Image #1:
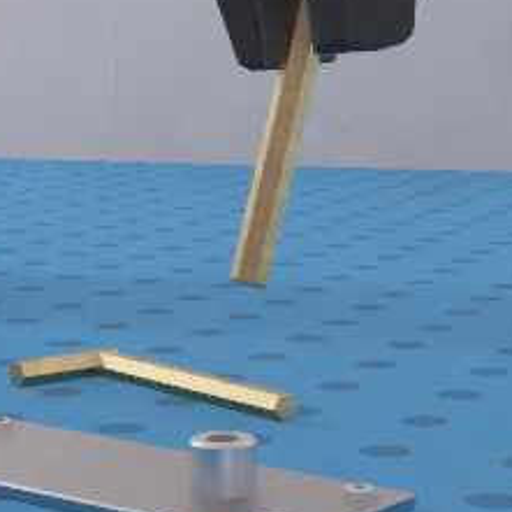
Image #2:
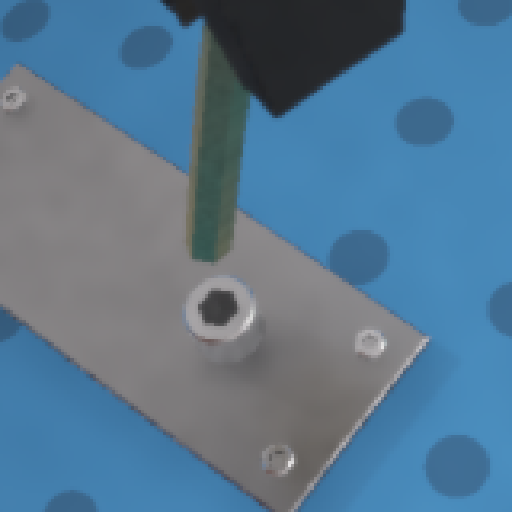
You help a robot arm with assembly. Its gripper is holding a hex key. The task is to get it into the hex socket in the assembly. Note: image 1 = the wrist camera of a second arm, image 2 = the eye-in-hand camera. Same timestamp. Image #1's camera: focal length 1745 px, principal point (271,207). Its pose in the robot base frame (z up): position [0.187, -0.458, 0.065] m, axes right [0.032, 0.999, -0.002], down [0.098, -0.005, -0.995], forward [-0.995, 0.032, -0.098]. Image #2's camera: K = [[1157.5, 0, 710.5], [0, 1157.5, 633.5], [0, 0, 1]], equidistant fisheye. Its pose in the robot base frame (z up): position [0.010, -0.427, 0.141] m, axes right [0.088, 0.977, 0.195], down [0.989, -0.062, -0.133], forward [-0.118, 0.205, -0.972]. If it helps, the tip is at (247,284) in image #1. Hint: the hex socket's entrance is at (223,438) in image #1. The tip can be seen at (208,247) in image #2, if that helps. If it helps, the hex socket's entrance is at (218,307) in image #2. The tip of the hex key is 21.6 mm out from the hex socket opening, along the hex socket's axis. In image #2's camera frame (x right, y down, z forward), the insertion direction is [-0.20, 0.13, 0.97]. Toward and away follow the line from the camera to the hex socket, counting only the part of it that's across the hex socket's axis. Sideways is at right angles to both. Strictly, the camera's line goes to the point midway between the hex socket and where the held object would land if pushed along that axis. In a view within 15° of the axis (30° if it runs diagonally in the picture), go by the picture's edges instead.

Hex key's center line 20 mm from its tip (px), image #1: (281,142)
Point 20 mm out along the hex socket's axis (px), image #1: (222,293)
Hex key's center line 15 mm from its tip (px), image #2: (217,147)
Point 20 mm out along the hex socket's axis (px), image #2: (182,234)
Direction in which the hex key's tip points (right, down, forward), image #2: [-0.39, 0.37, 0.84]
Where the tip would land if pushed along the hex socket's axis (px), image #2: (244,325)
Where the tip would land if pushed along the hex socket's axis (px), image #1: (248,442)
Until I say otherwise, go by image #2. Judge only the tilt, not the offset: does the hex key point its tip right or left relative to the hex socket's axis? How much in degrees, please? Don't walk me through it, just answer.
18° left
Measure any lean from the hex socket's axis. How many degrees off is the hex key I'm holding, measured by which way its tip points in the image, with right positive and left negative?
-18°
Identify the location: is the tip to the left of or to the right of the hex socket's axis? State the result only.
Right
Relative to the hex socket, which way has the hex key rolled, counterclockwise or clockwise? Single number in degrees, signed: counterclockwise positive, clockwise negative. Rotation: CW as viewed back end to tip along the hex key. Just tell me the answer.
-1
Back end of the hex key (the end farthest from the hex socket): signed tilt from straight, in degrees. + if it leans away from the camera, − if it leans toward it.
7°
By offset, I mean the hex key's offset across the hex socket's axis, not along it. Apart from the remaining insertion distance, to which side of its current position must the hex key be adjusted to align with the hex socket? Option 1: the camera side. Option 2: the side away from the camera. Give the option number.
2
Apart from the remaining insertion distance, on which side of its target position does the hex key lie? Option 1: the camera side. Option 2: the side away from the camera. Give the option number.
1
